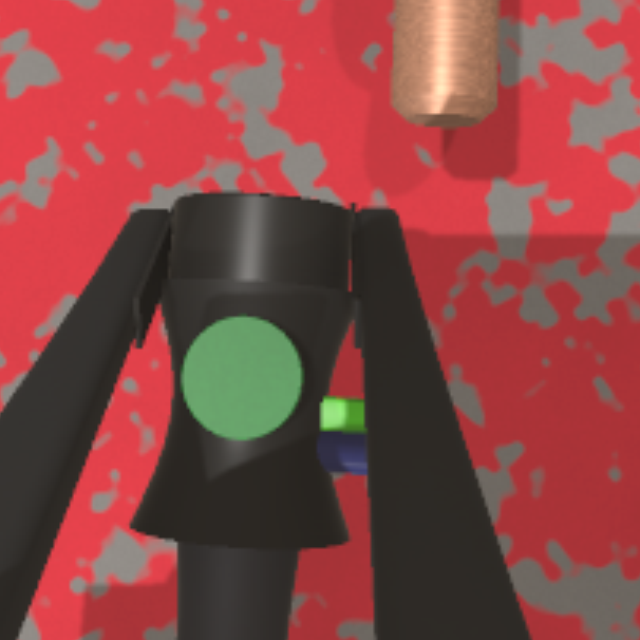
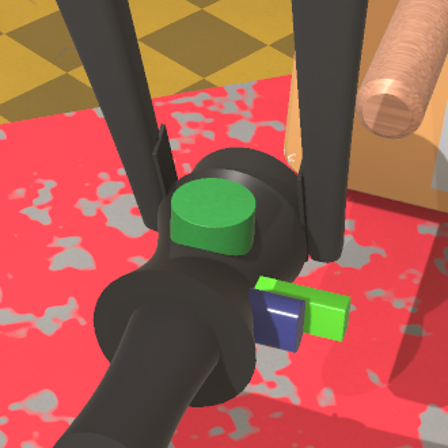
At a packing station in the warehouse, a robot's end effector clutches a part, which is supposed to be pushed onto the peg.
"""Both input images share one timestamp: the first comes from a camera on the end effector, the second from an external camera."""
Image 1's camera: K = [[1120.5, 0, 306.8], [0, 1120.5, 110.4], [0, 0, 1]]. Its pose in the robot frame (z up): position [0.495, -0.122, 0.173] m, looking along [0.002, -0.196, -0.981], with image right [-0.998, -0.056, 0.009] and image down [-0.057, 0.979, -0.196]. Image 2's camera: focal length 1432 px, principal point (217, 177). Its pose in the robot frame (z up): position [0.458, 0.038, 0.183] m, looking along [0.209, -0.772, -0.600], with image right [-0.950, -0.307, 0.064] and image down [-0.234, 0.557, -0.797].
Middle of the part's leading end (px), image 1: (264, 206)
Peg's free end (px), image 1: (442, 120)
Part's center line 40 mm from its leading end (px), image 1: (236, 574)
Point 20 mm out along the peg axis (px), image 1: (436, 318)
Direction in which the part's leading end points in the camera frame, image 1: [0.07, -0.97, 0.23]
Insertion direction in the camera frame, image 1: [0.06, -0.98, 0.20]
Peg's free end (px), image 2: (386, 114)
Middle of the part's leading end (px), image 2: (249, 201)
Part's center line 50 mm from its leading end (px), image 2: (136, 408)
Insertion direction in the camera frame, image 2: [0.31, -0.56, 0.77]
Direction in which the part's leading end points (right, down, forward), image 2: [0.31, -0.53, 0.79]
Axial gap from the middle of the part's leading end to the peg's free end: 8 mm
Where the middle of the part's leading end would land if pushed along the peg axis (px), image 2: (263, 173)
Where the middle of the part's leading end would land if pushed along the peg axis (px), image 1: (268, 138)

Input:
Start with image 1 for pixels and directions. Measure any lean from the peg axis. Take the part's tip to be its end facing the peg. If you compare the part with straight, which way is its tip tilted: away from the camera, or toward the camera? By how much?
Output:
Away from the camera, 2 degrees

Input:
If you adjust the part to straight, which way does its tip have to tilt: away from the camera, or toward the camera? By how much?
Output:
Toward the camera, 2 degrees

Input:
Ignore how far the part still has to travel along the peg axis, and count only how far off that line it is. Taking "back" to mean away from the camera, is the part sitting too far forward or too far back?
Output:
too far back

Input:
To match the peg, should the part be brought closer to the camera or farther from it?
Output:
Closer

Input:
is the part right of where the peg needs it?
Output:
no

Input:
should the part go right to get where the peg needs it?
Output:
yes

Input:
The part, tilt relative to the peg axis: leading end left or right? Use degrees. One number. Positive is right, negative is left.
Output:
0

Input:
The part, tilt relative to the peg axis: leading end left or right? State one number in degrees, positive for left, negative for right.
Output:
0
